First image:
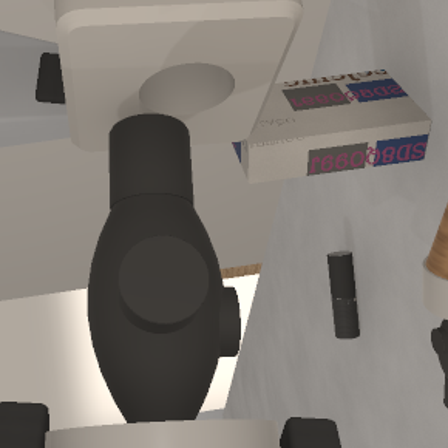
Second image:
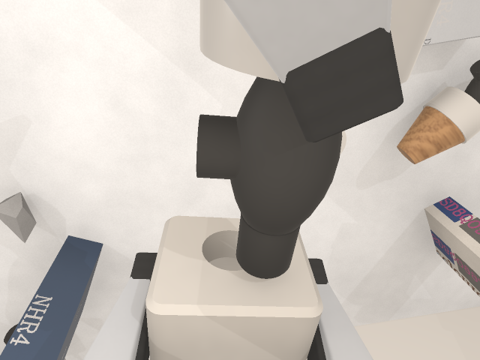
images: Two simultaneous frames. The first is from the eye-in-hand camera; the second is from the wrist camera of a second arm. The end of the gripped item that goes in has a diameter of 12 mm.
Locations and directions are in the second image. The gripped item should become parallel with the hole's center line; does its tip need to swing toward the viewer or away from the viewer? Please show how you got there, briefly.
Tip at (263, 257)
30 mm back along its center line: (287, 132)
If it were straight, that would be at (285, 127)
The difference has a component of 4.1 px toward the viewer
At about 2.1 px/mm, that's 4.1 / 2.1 = 2.0 mm
Its rear end leans asin(2.0 / 30) = 4° that way, so its tip points away from the viewer
So: toward
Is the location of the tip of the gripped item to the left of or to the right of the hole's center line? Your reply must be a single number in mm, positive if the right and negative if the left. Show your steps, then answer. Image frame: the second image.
Tip at (263, 257), hole at (231, 249)
Gap along the axis ≈ 2.7 mm
Pushed straight in, it lands at (261, 266)
Its miss has a component of 32.4 px to the right
Scale that way ≈ 4.39 px/mm
Offset = 32.4 / 4.39 = 7.4 mm
So: 7.4
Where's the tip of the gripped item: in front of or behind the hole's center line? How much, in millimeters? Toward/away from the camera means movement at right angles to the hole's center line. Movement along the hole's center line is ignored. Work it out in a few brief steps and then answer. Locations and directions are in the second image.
The second image: tip at (263, 257), hole at (231, 249)
The first image: tip at (149, 132), hole at (186, 90)
Let g be the gap along the axis, d the offset away from the second image's camera, and s the offset to the right in the second image
s ≈ 7.4 mm
In the second image it looks -1.1 mm out along the axis: 0.74 g + 0.67 d - 0.04 s = -1.1
In the first image it looks -6.4 mm across the axis (right is positive): 0.94 d - 0.33 s = -6.4
Solving: g = 2.7 mm, d = -4.2 mm
So: in front, 4.2 mm
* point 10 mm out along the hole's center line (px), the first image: (195, 154)
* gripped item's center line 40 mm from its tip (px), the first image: (160, 410)
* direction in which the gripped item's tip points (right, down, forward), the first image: [-0.05, -0.95, 0.31]
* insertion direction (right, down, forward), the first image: [-0.11, -0.95, 0.30]
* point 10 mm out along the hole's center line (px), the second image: (234, 214)
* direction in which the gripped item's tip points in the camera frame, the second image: [-0.09, 0.83, 0.55]
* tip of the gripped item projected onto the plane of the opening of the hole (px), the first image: (147, 116)
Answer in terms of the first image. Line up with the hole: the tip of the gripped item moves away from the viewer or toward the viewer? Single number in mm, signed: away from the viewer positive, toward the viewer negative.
-5.8
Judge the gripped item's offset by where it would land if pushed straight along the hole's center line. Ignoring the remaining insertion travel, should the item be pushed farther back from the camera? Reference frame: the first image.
No.
